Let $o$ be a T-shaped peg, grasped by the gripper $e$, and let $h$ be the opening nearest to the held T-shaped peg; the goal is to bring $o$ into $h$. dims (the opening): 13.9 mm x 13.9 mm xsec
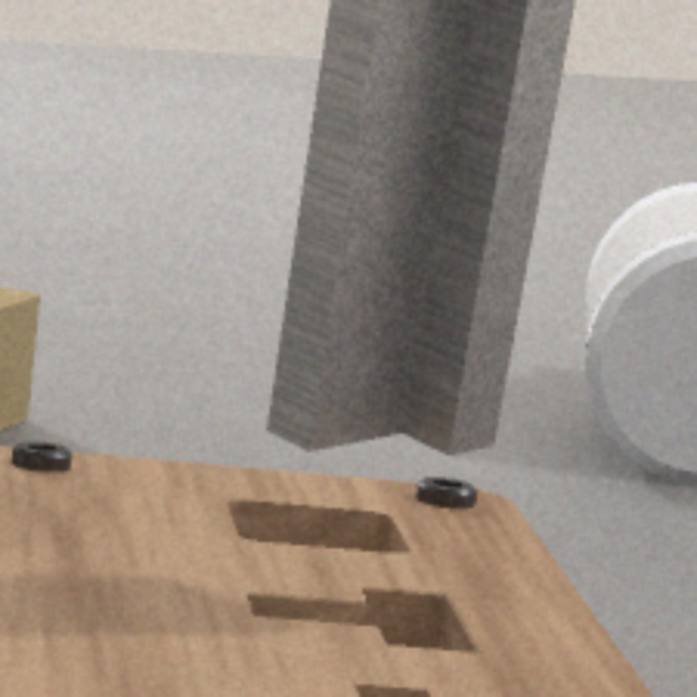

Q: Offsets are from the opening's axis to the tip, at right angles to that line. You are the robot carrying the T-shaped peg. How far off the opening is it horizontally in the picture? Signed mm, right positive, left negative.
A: -1.5 mm
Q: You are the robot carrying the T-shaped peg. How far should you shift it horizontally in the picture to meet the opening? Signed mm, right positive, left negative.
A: +1.5 mm
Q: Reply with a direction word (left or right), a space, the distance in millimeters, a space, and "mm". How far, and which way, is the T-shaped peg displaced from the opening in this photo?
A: left 1.5 mm
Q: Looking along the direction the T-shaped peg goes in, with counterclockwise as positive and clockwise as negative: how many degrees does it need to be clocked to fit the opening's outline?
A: -37°
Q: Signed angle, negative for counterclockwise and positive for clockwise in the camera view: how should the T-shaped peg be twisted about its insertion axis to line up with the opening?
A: 37°
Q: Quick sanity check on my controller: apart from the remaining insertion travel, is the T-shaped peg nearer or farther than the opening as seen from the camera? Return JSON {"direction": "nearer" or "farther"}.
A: {"direction": "nearer"}
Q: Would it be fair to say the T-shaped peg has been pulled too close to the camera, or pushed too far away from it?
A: pulled
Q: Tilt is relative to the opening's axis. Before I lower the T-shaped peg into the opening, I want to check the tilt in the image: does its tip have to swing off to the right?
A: Yes
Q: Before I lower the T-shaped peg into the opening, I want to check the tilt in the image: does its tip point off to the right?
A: No
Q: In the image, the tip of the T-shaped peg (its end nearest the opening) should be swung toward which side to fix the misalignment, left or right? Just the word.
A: right
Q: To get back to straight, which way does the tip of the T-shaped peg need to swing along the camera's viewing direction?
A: Toward the camera
